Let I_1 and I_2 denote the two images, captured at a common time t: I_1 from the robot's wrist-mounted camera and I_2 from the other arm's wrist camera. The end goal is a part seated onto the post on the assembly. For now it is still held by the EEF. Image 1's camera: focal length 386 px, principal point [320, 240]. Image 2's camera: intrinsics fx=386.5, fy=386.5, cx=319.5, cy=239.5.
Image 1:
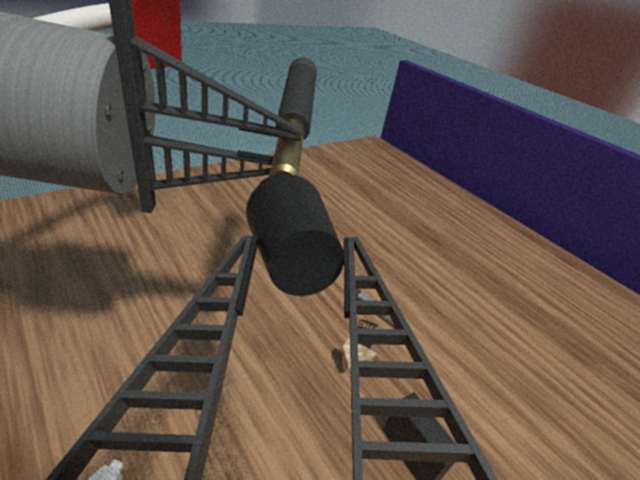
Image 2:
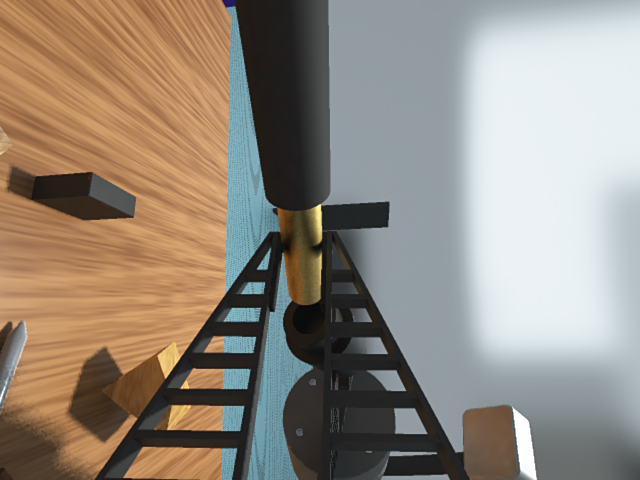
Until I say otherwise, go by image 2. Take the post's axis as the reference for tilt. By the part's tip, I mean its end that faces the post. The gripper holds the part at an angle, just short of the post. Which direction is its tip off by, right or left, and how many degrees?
Left, 18 degrees
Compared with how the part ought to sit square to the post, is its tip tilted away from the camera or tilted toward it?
Toward it
